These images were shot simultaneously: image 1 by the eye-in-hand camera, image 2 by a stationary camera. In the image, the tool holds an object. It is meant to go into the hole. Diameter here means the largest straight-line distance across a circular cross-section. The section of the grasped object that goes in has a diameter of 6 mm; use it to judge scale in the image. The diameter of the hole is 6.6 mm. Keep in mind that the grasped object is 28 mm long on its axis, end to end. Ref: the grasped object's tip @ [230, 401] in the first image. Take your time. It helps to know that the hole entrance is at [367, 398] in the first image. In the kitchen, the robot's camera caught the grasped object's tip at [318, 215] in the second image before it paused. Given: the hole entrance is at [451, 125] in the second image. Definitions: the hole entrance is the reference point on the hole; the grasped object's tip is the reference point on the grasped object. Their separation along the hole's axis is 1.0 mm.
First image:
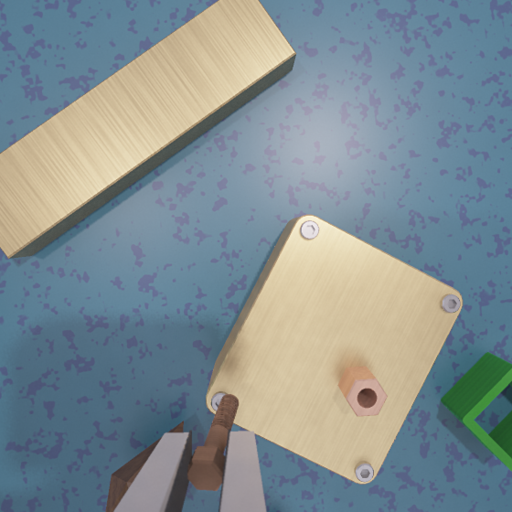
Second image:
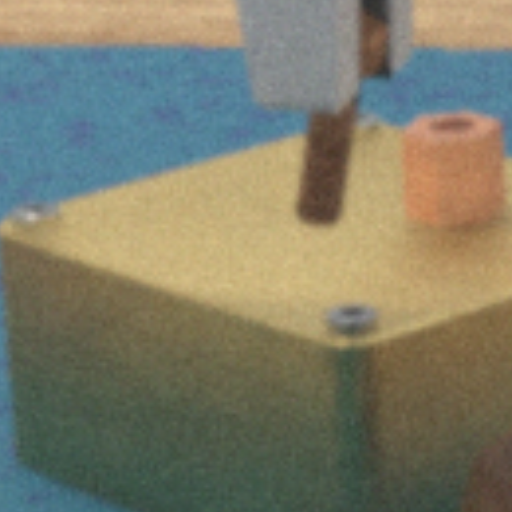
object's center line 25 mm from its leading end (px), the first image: [207, 468]
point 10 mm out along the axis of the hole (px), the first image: [376, 412]
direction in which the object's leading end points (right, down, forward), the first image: [0.13, -0.29, 0.95]
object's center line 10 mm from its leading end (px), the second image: [328, 147]
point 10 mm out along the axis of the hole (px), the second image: [447, 53]
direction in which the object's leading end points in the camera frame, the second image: [-0.14, 0.85, 0.51]
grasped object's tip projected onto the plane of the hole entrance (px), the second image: [318, 222]
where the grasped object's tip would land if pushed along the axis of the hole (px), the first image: [230, 399]

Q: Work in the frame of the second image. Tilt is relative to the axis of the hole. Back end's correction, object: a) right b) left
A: b

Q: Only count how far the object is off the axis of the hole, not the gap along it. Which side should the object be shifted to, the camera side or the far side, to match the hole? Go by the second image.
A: The far side, 40 mm.

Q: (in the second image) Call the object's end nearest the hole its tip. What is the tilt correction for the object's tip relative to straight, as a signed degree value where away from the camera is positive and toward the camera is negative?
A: -16°

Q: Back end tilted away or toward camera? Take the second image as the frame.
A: toward

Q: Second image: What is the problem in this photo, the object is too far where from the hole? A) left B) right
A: A

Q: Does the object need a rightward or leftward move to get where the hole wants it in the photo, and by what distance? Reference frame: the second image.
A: Rightward, 18 mm
